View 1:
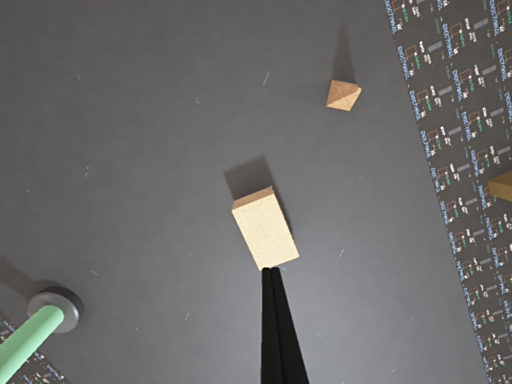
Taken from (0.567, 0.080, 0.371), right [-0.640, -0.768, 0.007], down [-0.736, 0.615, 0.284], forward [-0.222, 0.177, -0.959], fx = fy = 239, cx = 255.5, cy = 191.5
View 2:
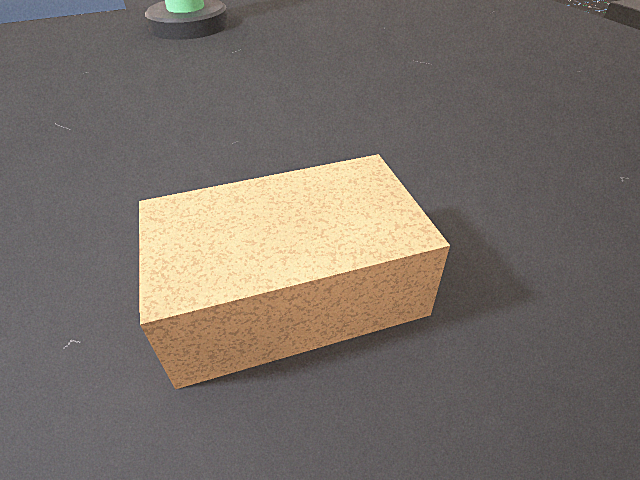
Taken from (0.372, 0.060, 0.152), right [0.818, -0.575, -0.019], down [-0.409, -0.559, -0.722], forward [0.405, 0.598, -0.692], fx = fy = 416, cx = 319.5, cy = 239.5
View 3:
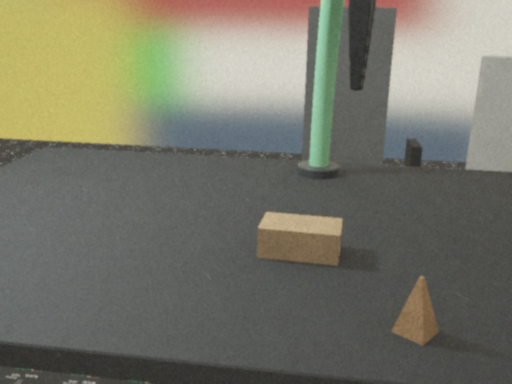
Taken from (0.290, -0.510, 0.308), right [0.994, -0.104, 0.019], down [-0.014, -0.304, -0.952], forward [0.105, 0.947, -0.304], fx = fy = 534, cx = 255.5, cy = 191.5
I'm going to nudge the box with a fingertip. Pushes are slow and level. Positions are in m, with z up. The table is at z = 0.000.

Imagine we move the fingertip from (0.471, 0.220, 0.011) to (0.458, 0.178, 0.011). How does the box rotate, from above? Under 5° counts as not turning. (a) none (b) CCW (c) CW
c
